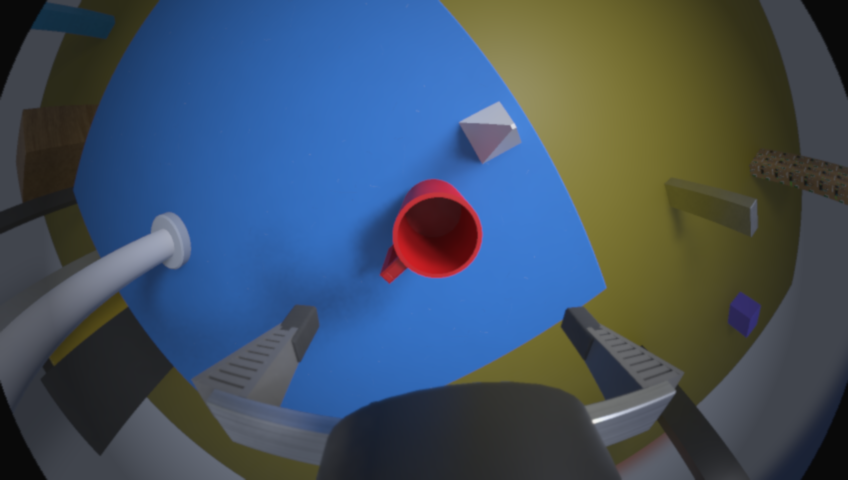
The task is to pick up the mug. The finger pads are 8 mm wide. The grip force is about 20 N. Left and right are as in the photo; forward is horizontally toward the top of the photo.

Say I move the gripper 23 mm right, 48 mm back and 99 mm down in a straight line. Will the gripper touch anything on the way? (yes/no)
no
